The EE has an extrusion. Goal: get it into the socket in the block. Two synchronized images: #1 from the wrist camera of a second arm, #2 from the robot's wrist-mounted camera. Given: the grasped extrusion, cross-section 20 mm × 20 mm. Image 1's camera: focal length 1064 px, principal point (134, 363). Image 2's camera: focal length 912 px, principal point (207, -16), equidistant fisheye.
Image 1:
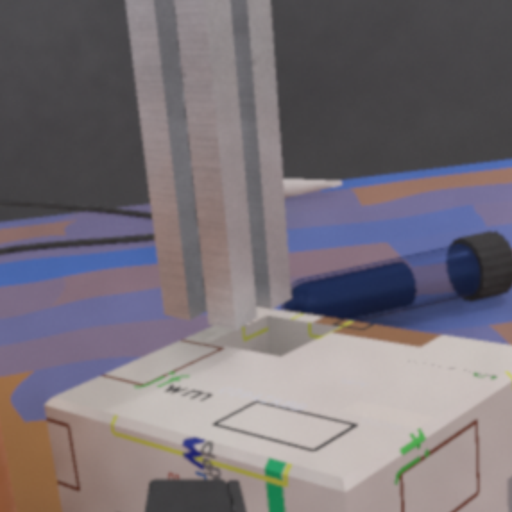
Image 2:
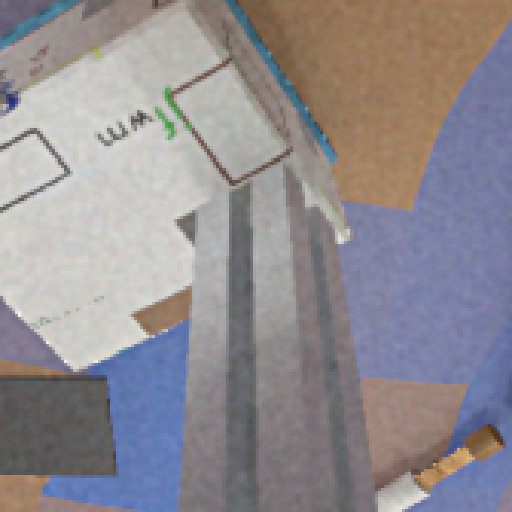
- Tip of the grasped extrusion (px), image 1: (227, 306)
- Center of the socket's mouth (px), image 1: (273, 334)
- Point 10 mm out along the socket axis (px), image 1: (269, 291)
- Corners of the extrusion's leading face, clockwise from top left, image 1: (164, 315), (220, 285), (291, 298), (236, 330)
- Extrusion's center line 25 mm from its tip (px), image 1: (217, 197)
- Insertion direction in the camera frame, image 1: [0.13, 0.93, 0.33]
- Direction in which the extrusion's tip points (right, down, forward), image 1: [0.13, 0.91, 0.40]
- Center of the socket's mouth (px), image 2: (241, 232)
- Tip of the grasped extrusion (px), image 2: (267, 218)
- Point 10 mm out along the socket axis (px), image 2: (245, 261)
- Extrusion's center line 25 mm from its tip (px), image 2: (271, 298)
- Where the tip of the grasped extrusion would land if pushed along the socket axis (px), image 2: (263, 198)
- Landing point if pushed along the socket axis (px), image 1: (231, 336)

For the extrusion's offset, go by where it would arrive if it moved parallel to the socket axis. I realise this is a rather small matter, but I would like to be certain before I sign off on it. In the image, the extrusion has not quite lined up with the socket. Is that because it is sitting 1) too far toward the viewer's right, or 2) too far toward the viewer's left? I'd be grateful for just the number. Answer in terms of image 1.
2

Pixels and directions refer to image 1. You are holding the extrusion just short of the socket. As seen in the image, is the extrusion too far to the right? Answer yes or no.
No

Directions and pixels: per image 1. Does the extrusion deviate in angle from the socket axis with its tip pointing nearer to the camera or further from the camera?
Further

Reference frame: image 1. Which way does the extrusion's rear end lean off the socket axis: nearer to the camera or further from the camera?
Nearer

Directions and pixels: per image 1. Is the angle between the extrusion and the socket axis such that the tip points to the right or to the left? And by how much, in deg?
0.5° left

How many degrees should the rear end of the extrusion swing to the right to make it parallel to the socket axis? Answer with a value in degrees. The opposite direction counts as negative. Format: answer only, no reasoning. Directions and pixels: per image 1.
-0.5

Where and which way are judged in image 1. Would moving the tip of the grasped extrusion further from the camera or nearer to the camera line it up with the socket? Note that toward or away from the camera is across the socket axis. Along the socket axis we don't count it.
Nearer

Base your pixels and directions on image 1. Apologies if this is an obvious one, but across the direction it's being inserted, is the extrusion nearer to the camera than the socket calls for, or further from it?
further

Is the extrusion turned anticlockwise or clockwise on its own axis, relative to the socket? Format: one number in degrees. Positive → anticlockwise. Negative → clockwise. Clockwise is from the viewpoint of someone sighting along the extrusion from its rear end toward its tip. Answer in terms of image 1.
2.9

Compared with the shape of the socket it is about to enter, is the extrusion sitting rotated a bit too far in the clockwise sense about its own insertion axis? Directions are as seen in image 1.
No

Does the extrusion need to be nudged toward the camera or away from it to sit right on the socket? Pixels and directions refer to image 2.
Away from it

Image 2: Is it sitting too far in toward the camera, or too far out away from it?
Too far in toward the camera
